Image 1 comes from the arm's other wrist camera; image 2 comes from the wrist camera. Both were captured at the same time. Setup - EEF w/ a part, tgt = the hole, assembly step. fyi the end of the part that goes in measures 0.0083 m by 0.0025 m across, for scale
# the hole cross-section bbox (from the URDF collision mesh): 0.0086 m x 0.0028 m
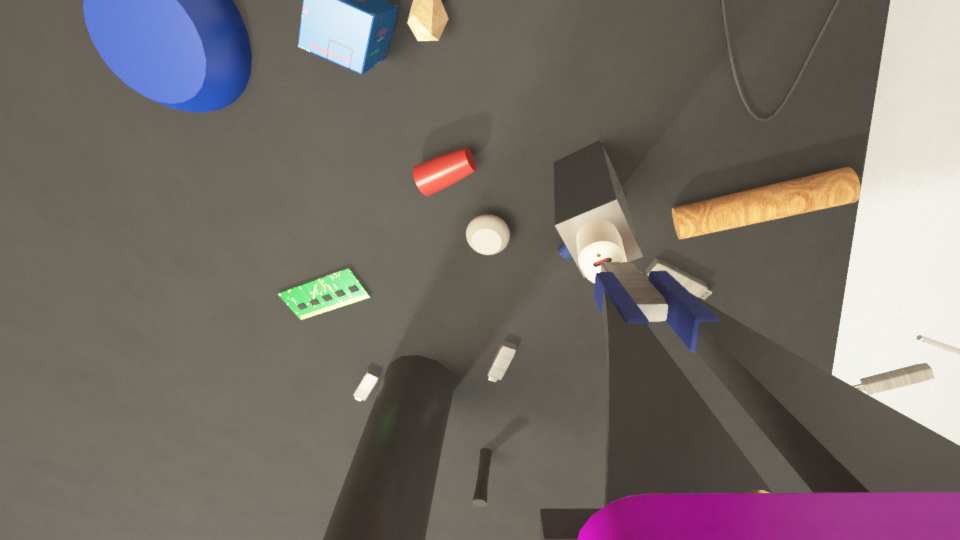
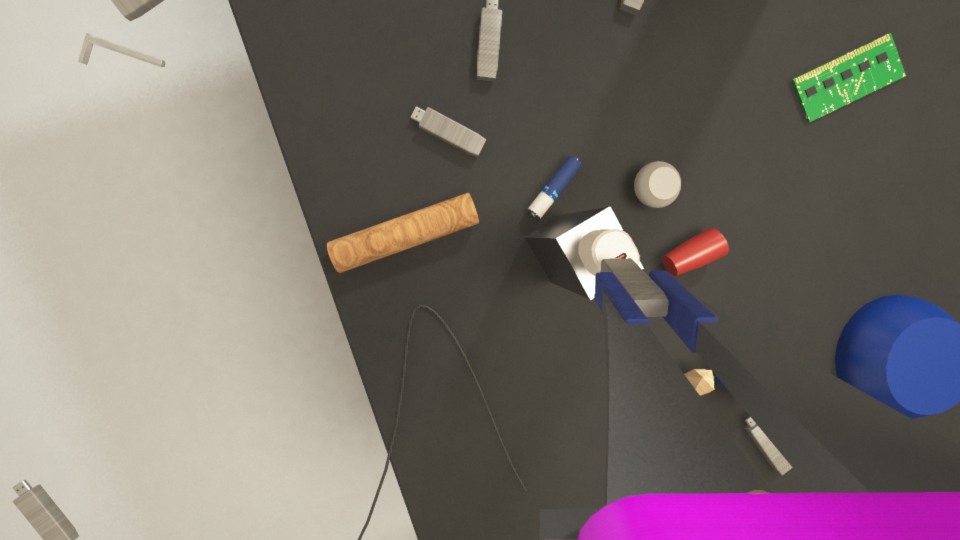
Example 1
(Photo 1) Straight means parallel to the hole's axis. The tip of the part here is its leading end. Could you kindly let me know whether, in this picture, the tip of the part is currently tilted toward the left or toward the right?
The tip is tilted toward the left.

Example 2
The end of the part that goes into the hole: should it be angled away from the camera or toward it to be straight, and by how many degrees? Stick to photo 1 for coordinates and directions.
Toward the camera, 14°

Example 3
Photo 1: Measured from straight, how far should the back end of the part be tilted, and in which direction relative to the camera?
14°, away from the camera

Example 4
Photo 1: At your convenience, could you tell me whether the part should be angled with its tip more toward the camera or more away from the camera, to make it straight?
Toward

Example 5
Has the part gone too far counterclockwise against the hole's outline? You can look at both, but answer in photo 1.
No

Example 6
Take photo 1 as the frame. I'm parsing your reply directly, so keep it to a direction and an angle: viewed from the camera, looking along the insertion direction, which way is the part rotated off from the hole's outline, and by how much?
clockwise 28°

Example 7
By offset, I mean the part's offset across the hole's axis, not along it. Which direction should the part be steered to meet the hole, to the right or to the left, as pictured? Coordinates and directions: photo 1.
It should be steered to the left.

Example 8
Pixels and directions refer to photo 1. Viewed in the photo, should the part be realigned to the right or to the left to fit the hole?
Left
